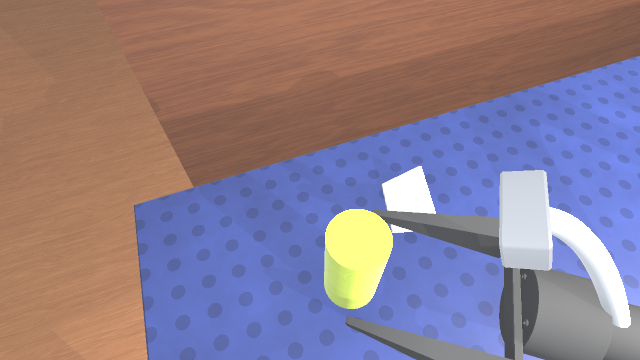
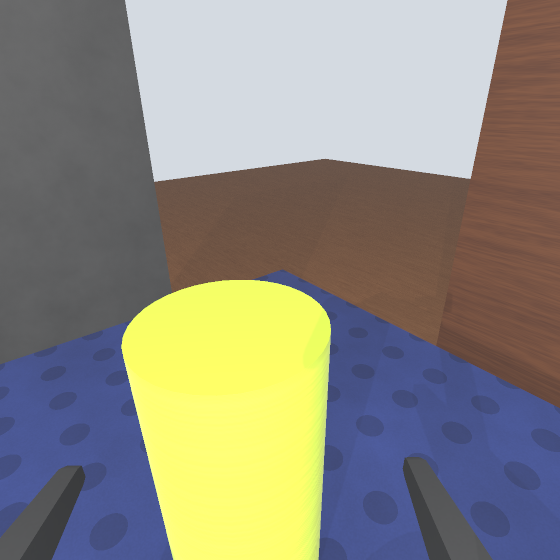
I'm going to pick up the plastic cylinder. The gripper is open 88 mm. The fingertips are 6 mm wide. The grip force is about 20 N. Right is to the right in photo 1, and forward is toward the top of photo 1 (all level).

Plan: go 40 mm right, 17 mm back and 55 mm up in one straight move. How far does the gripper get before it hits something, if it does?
All the way
